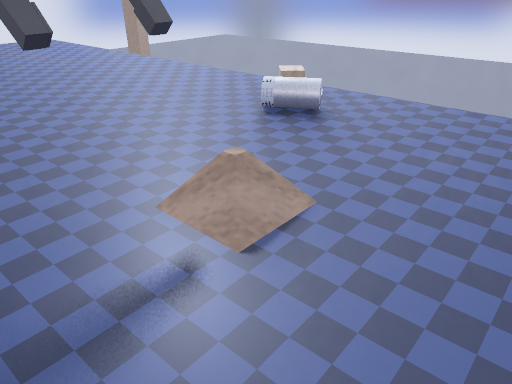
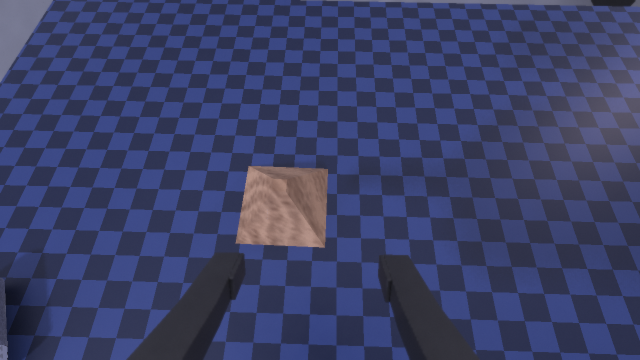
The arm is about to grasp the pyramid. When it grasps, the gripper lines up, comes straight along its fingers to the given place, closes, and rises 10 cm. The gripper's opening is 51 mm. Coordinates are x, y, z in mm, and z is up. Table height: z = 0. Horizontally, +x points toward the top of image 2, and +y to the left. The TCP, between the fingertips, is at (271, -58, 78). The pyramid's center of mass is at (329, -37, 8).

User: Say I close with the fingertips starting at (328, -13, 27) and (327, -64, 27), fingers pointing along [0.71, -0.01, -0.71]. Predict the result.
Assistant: It slips out of the fingers as they lift.
